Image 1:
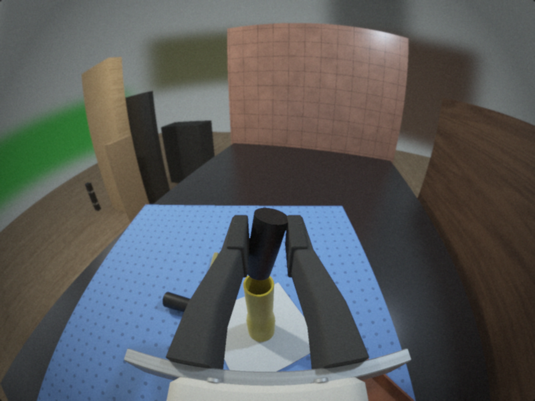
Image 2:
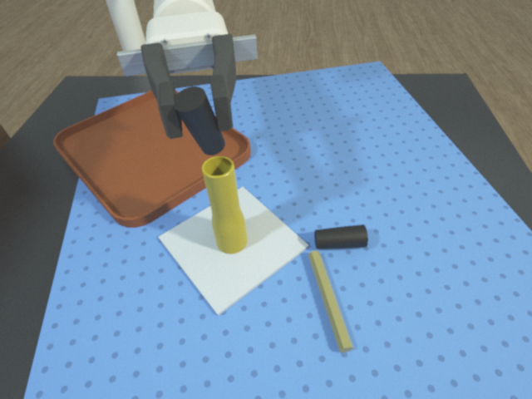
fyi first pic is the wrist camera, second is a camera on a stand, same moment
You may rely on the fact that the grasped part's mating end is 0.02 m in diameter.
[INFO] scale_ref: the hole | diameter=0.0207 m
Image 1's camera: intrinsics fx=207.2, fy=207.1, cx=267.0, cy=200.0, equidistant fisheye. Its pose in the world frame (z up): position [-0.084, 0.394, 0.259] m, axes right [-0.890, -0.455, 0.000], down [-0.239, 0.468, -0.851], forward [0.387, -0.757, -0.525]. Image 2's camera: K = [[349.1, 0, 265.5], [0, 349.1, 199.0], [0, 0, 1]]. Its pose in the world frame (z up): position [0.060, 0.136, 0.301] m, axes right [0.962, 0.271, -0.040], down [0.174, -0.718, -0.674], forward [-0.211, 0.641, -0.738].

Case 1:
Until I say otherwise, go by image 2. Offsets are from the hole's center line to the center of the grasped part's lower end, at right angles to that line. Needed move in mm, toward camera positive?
2.1 mm

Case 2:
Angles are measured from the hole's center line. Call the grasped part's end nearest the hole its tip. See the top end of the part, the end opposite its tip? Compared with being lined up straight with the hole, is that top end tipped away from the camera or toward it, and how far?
Toward the camera, 9 degrees.

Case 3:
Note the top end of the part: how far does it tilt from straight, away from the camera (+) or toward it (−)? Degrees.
-9°
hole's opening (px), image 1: (258, 283)
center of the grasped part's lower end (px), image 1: (258, 271)
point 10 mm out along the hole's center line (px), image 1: (258, 276)
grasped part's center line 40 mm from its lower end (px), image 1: (269, 223)
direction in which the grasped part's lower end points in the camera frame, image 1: [-0.20, 0.91, 0.37]
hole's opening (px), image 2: (217, 166)
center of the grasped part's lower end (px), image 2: (213, 145)
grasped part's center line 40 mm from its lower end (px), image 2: (192, 104)
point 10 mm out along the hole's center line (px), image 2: (215, 156)
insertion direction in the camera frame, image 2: [0.04, 0.67, 0.74]
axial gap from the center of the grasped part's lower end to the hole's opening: 18.2 mm
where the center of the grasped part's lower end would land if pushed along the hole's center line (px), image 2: (217, 164)
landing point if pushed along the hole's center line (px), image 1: (259, 285)
